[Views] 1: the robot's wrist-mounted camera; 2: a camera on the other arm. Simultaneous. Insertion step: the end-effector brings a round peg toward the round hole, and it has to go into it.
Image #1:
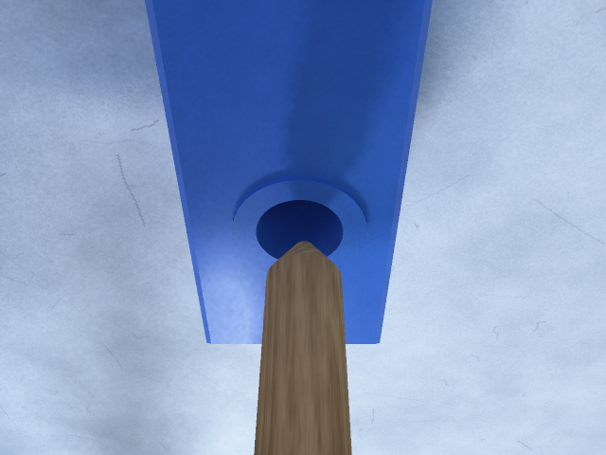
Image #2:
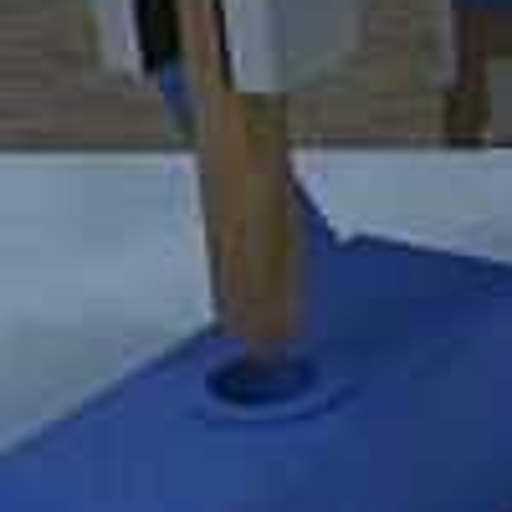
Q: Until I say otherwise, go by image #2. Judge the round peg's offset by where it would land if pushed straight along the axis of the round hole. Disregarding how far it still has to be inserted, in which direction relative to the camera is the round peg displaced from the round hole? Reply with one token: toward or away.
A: toward
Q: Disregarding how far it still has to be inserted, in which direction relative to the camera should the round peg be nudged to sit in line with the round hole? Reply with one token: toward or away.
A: away
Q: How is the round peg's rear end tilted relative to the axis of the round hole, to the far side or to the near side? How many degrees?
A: 0°
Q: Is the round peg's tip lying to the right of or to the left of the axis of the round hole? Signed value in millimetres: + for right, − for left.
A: +0.8
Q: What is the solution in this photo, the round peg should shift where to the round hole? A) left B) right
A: A
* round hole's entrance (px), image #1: [299, 233]
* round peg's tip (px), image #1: [304, 247]
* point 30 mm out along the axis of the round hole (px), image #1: [299, 345]
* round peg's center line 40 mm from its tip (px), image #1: [303, 419]
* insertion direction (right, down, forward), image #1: [0.00, -0.67, 0.74]
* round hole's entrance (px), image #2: [263, 379]
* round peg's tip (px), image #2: [265, 356]
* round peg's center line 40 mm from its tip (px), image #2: [241, 130]
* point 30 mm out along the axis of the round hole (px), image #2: [246, 214]
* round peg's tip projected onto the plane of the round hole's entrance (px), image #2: [268, 380]
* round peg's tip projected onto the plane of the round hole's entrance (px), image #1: [304, 233]
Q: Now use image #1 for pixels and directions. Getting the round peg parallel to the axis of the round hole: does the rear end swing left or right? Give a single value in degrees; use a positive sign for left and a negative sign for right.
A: 0
